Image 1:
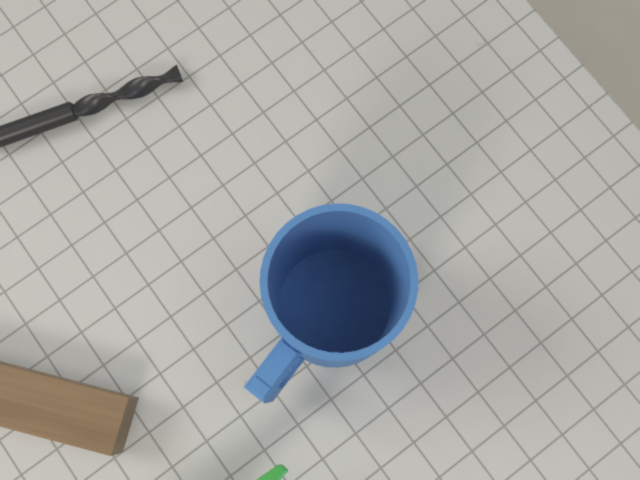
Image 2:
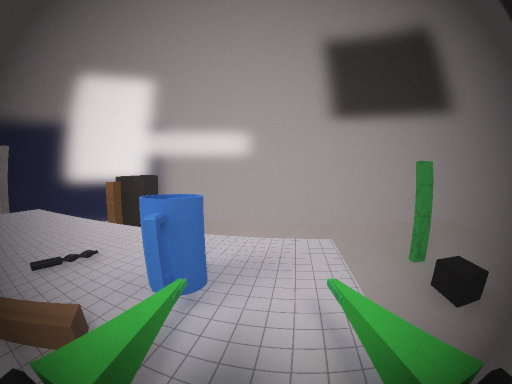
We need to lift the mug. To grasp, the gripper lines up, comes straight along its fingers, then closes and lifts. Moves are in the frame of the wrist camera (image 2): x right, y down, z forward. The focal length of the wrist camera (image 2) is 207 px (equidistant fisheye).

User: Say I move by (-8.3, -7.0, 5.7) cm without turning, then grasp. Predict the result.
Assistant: The fingers miss it, and close on air.

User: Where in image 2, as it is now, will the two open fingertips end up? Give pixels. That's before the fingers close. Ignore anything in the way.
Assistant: (129, 186) and (220, 185)

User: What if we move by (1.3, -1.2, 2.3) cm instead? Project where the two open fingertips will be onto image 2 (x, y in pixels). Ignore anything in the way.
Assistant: (210, 257) and (334, 255)

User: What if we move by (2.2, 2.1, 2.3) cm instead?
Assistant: (223, 294) and (340, 290)

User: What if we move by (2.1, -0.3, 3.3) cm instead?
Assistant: (222, 264) and (337, 261)

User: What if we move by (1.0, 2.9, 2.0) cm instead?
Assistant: (208, 303) and (326, 301)

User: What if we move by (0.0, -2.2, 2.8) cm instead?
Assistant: (195, 244) and (318, 243)

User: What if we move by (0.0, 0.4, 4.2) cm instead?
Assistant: (201, 267) and (312, 266)

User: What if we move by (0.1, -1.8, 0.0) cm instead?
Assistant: (185, 259) and (329, 258)

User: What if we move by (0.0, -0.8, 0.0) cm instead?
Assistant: (186, 271) and (328, 270)
